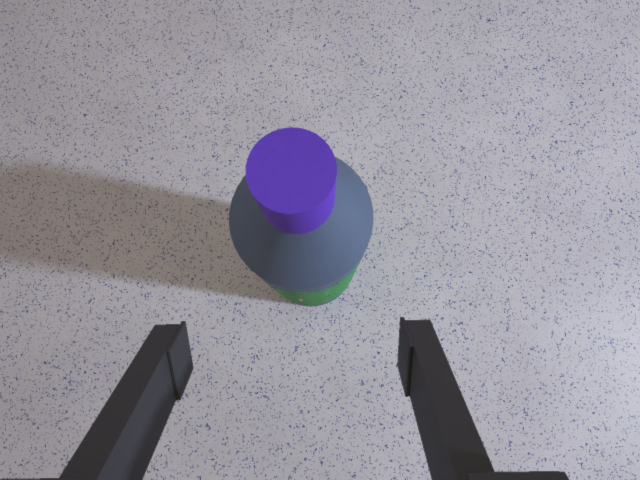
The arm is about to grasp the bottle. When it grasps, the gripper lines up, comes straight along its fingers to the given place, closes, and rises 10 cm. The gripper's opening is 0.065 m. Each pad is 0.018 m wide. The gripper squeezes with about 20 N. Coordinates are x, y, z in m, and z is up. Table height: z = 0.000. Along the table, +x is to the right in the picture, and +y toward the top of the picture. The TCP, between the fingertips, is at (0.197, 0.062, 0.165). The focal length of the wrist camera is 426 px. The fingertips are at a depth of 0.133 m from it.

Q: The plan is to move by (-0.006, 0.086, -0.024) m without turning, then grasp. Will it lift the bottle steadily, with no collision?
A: Yes.
